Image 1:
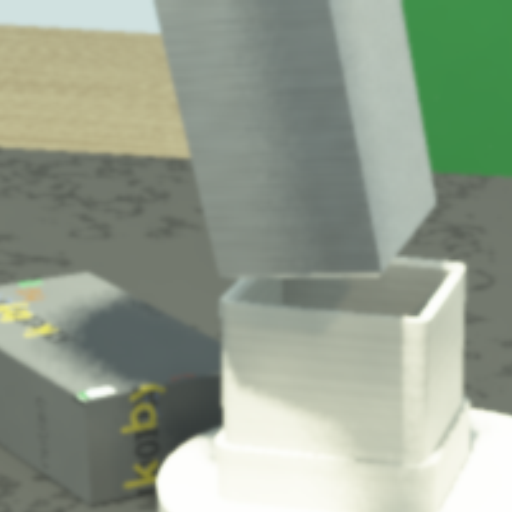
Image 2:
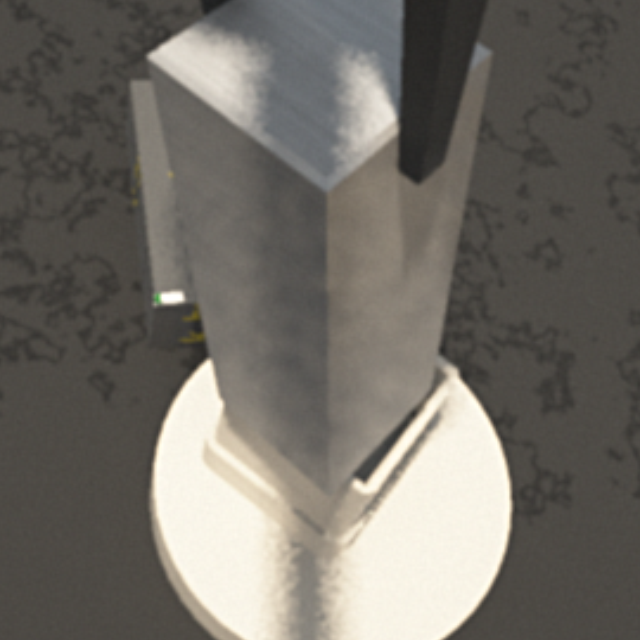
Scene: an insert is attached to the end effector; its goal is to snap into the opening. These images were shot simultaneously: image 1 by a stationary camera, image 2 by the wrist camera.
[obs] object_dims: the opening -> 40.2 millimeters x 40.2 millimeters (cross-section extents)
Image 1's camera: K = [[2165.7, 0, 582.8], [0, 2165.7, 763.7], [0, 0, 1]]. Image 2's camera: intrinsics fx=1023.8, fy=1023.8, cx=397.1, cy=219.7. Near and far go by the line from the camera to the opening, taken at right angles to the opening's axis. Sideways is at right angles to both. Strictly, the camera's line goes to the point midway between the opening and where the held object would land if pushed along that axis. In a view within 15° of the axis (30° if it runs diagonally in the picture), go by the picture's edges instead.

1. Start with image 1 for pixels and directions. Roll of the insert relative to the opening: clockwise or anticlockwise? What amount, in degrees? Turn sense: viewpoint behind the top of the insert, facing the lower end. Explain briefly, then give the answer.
Across its lower end, its midline runs from [257, 245] to [405, 242]
Matched to the opening, that would run from [254, 249] to [408, 238]
So it's rolled about 7° clockwise
Answer: 7° clockwise
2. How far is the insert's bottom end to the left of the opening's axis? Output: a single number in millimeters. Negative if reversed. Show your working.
Lower end at [330, 244], opening at [346, 282]
Gap along the axis ≈ 12.2 mm
Pushed straight in, it lands at [331, 300]
Its miss has a component of 15.7 px to the left
Scale that way ≈ 4.63 px/mm
Offset = 15.7 / 4.63 = 3.4 mm
Answer: 3.4
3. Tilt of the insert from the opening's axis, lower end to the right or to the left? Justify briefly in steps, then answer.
Lower end at [330, 244]
30 mm back along its center line: [302, 105]
If it were straight, that would be at [330, 99]
The difference has a component of 28.2 px to the left
At about 4.93 px/mm, that's 28.2 / 4.93 = 5.7 mm
Its top leans asin(5.7 / 30) = 11° that way, so its lower end points to the right
Answer: Right
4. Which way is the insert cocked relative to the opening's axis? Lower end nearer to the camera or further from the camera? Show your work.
If it were straight, the insert would be seen about 74° from end-on
It's seen about 69° from end-on
Its top leans 74 - 69 = 5° nearer to the camera, so its lower end points further from the camera
Answer: Further
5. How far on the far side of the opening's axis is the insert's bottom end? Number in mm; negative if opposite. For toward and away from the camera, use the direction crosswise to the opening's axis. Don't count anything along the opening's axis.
-14.1
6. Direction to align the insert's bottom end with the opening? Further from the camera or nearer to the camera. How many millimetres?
14.1 mm further
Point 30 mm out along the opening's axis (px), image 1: [346, 144]
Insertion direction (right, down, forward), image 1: [-0.05, 0.87, 0.48]
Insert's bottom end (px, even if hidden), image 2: [325, 396]
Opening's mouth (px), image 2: [348, 378]
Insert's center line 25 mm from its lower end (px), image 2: [325, 347]
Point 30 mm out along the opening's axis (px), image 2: [376, 321]
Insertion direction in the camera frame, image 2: [-0.26, 0.57, 0.78]
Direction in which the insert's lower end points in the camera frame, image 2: [-0.05, 0.57, 0.82]
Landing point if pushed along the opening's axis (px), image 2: [315, 417]
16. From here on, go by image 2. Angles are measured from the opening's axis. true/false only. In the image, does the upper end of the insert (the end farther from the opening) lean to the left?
true
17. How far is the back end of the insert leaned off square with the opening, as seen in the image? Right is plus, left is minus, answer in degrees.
-11°
